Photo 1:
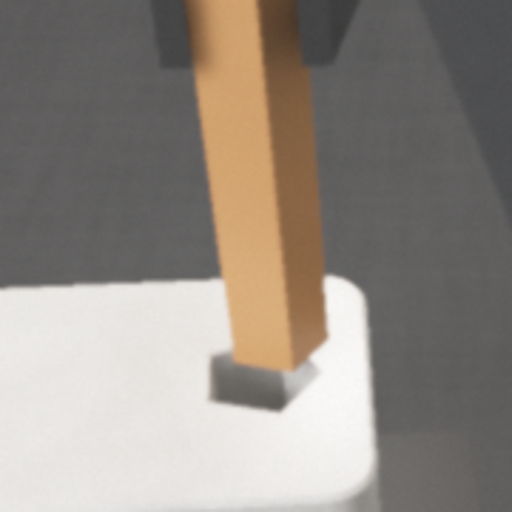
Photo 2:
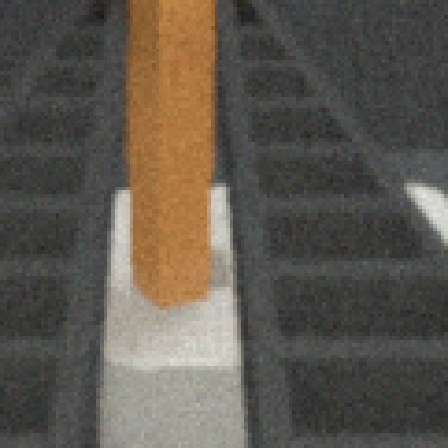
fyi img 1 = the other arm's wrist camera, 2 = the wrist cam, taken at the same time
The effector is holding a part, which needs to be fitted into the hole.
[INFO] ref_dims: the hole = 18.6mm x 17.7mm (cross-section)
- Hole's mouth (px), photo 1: (260, 374)
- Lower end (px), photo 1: (277, 341)
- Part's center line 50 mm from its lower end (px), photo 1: (246, 52)
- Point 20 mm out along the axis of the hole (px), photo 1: (248, 270)
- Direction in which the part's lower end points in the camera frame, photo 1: [-0.03, 0.68, 0.73]
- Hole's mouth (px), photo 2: (187, 267)
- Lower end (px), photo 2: (173, 282)
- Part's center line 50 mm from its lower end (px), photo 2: (174, 47)
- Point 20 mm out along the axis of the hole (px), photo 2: (188, 181)
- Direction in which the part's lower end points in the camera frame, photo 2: [0.00, 0.92, 0.39]
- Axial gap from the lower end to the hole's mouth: 1.5 mm
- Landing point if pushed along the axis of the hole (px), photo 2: (173, 288)
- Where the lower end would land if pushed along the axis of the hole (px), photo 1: (278, 348)
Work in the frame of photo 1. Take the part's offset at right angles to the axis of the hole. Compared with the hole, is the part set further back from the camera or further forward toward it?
Further back
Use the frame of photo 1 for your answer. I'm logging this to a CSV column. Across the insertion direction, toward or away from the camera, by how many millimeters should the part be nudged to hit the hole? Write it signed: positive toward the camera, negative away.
6.1
